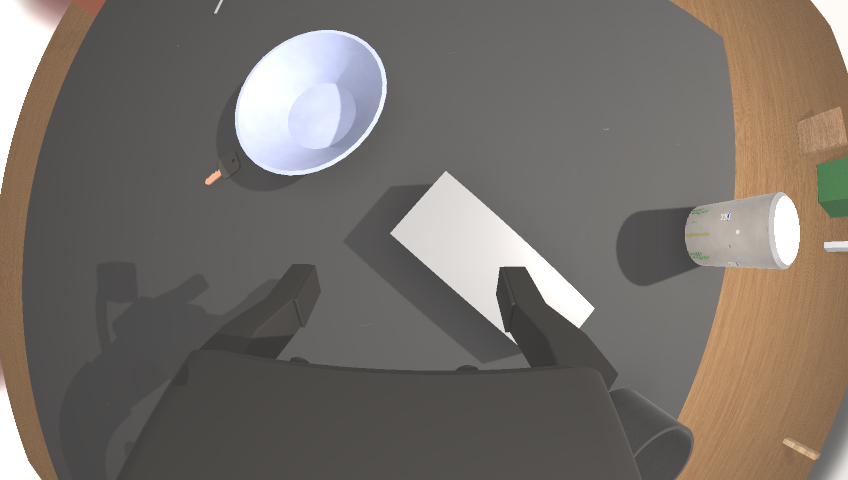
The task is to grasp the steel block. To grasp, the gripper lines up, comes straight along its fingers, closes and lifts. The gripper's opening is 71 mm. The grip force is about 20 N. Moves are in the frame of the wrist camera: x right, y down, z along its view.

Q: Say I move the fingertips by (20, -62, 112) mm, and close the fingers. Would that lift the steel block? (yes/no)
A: no

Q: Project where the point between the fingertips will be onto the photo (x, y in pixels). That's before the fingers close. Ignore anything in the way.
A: (442, 177)

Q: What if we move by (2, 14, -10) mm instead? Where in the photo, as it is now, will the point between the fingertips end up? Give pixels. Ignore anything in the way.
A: (410, 322)

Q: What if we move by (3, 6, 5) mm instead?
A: (413, 294)
